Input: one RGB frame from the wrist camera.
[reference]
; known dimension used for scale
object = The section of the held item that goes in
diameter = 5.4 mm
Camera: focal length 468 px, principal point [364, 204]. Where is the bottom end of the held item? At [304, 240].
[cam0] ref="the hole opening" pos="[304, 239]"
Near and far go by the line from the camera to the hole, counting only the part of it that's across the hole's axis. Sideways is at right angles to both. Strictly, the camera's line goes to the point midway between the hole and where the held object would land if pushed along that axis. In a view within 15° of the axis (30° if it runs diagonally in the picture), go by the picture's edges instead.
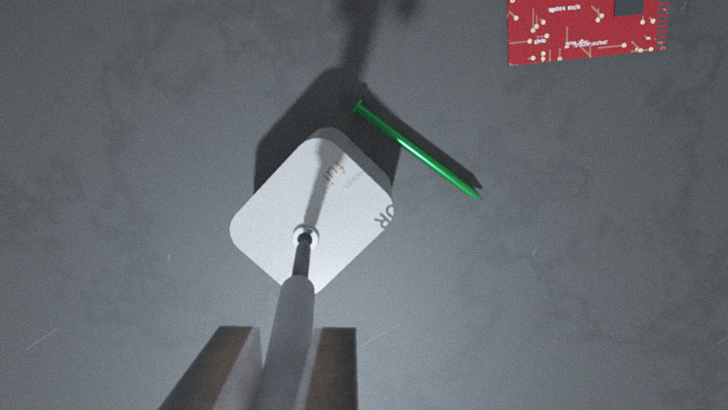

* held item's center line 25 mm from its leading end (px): [301, 267]
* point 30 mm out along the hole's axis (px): [290, 273]
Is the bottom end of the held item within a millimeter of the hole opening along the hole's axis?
yes
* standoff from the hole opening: 0 mm
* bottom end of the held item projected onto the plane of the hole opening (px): [304, 240]
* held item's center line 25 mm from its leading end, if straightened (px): [292, 267]
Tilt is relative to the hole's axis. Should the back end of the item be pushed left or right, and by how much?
Left, 6°
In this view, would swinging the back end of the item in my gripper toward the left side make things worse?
No
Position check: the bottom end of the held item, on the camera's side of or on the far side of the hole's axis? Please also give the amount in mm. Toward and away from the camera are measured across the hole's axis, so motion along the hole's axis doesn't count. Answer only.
0 mm
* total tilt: 6 deg
